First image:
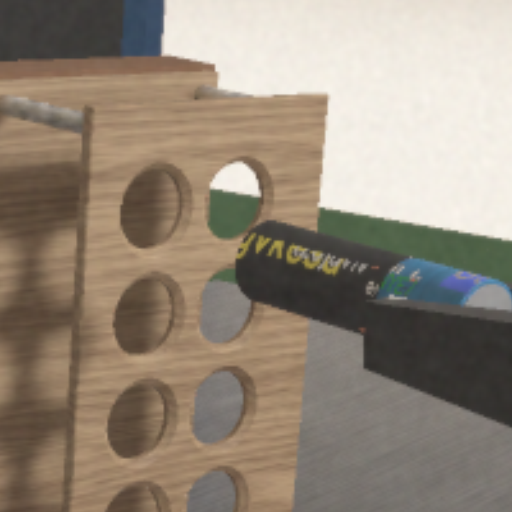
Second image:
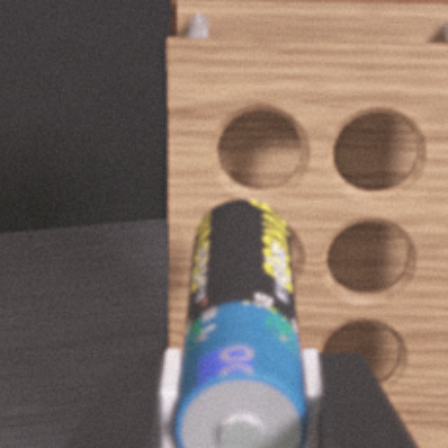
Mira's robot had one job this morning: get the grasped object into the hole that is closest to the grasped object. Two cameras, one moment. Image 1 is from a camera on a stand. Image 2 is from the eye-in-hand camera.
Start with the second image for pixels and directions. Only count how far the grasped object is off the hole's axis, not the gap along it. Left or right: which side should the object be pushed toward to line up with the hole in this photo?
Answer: right
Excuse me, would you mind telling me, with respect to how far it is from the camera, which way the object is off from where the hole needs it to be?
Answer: Too far from the camera
